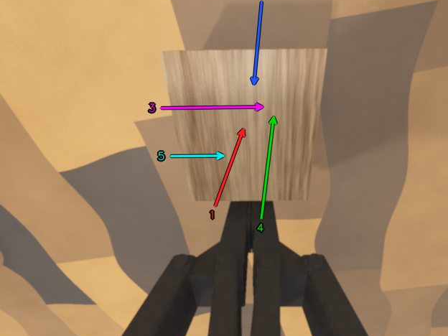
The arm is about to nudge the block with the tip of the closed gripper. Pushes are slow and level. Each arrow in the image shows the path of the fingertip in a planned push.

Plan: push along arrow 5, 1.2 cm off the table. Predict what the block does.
It slides, and turns counterclockwise by about 25° (seen from above).
